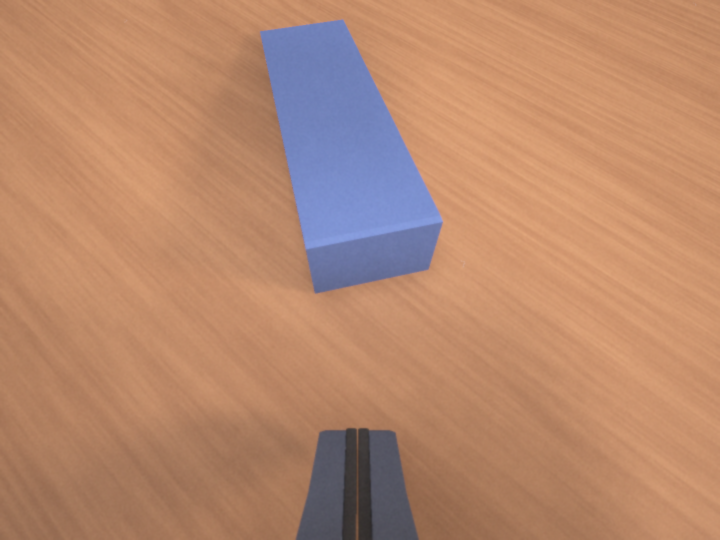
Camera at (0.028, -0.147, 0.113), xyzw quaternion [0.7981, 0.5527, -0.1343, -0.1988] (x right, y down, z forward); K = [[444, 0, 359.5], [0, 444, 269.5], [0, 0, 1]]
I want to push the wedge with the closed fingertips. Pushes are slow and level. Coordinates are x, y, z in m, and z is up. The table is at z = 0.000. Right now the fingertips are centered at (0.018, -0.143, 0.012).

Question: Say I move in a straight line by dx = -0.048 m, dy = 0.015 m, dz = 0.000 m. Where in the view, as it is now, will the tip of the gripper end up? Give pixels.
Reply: (346, 243)

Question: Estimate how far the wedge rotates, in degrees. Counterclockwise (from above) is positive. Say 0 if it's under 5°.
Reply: 0

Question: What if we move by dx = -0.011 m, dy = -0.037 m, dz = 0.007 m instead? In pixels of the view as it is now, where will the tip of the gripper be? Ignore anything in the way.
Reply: (161, 456)

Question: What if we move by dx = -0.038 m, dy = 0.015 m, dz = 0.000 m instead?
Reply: (359, 275)
